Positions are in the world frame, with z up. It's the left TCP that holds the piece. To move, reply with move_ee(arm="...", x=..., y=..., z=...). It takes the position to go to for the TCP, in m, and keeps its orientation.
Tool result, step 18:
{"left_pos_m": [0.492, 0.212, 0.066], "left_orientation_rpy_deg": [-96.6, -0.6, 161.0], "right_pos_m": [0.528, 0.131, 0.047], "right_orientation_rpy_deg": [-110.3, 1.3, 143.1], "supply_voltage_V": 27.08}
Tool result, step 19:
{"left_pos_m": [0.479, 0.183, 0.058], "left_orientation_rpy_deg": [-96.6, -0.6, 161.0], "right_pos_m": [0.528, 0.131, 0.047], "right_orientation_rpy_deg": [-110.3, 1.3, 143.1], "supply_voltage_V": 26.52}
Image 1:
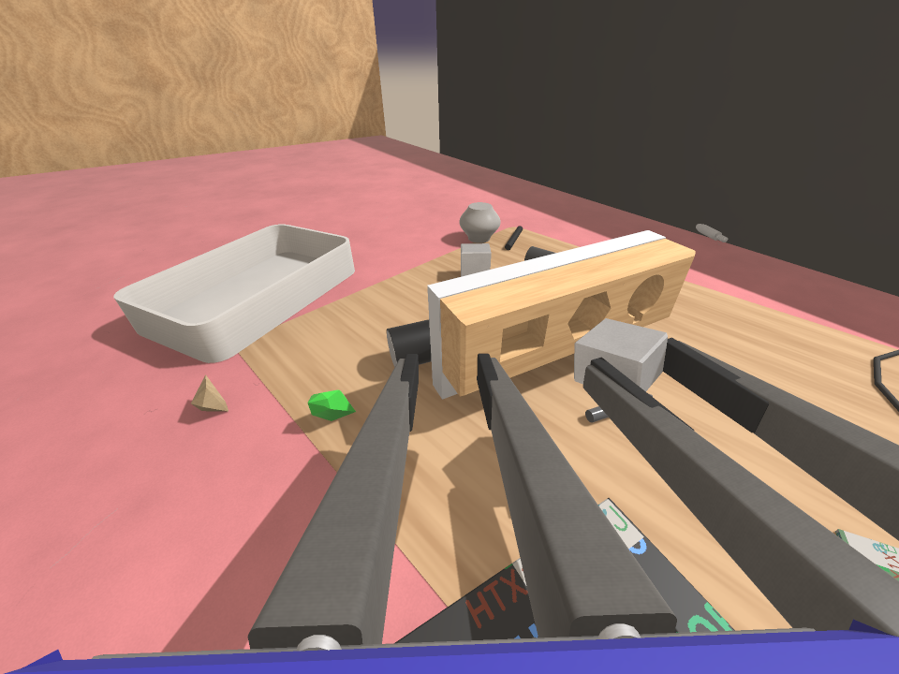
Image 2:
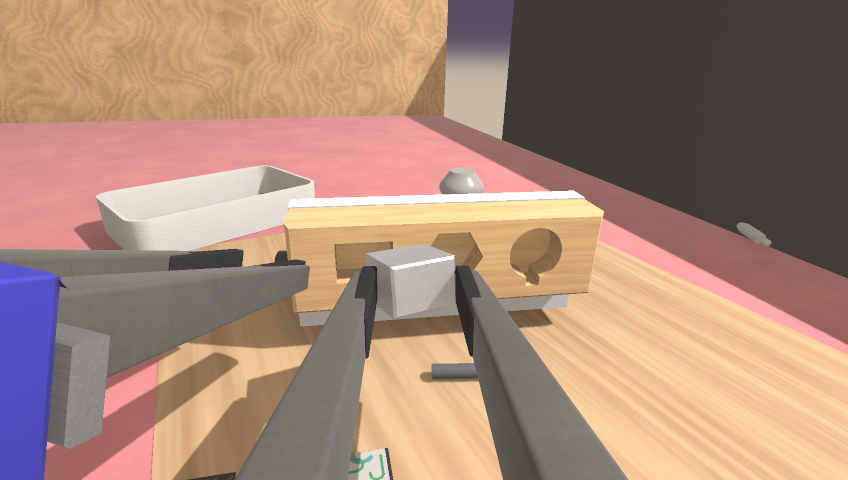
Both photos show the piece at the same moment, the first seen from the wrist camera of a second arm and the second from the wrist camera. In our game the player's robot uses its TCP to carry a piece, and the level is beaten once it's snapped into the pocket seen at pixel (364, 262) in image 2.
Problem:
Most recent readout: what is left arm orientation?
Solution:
[-96.6, -0.6, 161.0]
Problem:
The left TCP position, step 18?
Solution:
[0.492, 0.212, 0.066]
